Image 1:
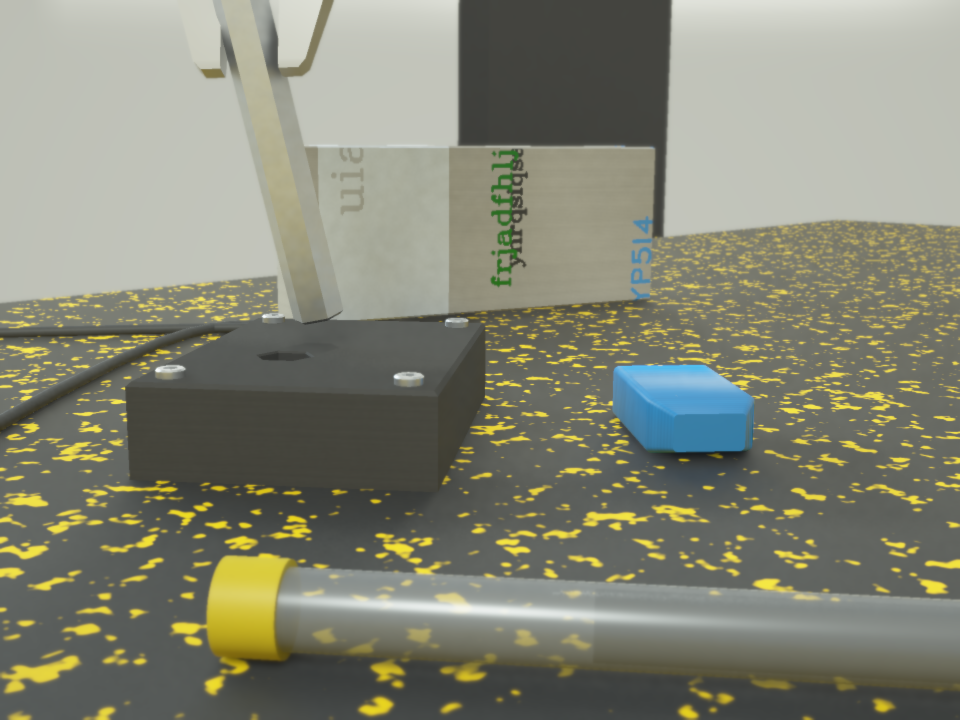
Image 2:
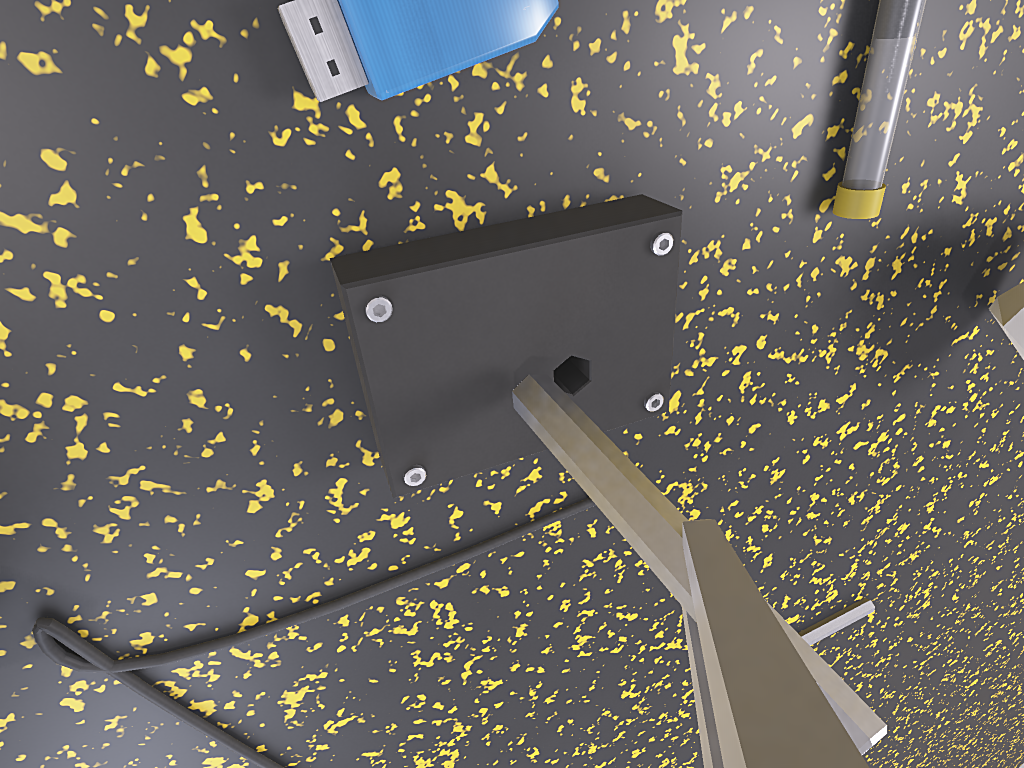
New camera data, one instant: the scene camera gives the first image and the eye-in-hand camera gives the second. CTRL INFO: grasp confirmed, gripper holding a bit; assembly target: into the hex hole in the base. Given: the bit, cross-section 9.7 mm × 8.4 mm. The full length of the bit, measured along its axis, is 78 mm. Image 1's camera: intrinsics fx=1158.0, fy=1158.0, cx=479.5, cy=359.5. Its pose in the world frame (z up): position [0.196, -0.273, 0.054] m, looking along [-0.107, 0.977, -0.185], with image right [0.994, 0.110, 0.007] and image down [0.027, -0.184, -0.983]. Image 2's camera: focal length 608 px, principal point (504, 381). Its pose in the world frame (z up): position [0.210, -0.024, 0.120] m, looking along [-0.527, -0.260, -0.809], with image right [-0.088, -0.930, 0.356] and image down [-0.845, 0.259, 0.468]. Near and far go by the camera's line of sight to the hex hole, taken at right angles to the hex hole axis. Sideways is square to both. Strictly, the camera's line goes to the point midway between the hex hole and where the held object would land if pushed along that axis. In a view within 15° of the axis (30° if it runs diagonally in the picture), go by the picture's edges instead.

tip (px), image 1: (319, 317)
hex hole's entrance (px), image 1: (285, 355)
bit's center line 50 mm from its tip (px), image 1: (253, 49)
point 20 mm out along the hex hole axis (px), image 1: (282, 244)
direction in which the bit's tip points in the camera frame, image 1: [0.19, 0.93, 0.30]
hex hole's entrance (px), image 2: (572, 375)
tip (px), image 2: (529, 389)
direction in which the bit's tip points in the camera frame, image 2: [-0.50, -0.57, 0.65]
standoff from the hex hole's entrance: 5.2 mm
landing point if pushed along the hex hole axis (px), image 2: (519, 378)
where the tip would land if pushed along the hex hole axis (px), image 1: (319, 344)
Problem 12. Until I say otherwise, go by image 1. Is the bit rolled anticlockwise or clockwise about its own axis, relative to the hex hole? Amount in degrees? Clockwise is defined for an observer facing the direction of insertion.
anticlockwise, 5 degrees
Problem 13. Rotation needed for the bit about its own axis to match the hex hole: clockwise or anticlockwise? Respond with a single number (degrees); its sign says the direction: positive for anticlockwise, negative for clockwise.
-5
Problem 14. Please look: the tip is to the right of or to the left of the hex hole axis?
right
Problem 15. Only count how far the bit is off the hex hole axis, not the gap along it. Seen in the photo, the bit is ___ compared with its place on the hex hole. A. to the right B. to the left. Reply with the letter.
A
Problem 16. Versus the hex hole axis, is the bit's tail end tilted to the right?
no
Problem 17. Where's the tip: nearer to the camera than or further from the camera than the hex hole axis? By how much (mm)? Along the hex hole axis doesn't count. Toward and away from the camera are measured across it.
further, 11.2 mm
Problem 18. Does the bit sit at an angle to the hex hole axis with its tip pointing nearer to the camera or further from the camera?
further
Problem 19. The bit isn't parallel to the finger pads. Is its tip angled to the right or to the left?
right
